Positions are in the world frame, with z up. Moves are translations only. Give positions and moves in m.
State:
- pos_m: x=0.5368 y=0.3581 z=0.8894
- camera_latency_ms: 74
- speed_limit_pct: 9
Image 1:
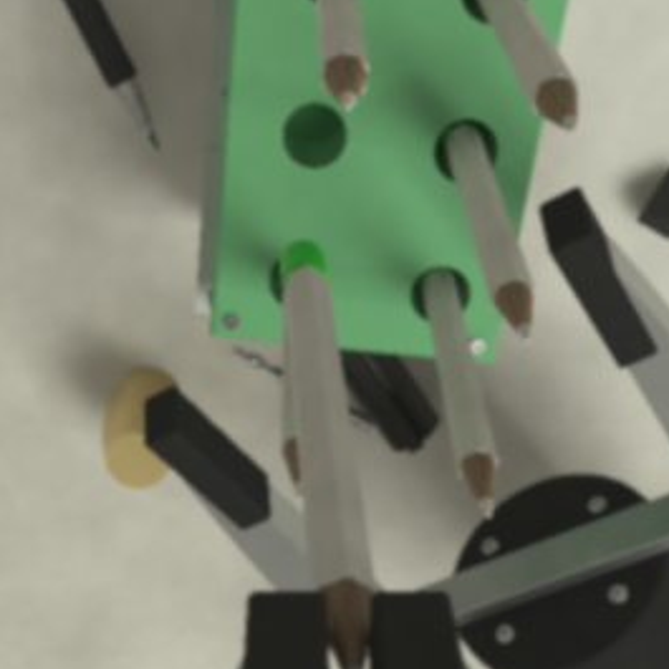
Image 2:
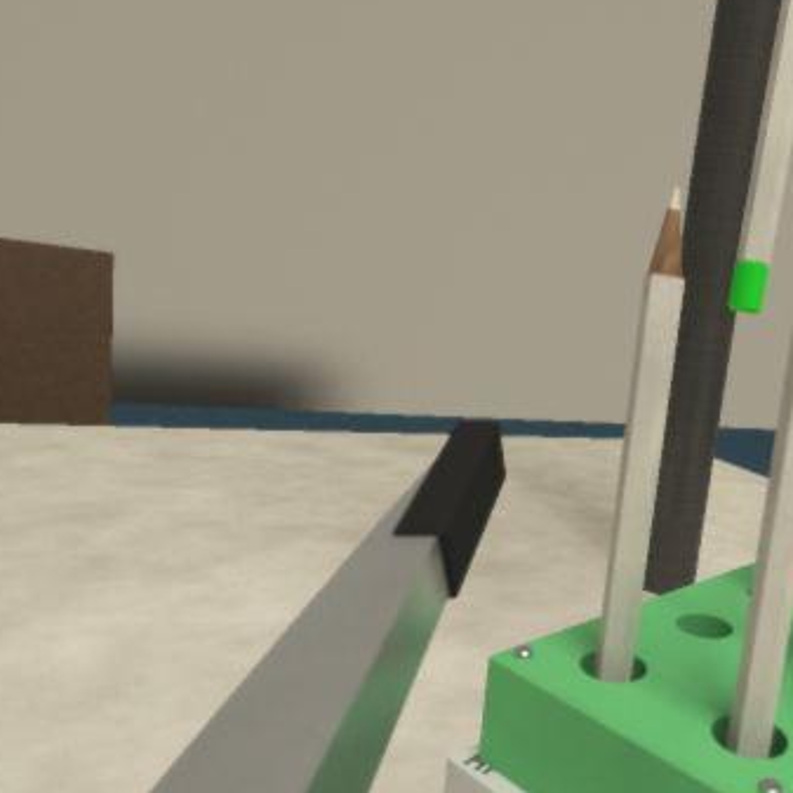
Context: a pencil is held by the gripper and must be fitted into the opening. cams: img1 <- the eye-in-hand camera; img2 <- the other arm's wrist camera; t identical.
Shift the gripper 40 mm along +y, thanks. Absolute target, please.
x=0.5368 y=0.3981 z=0.8894
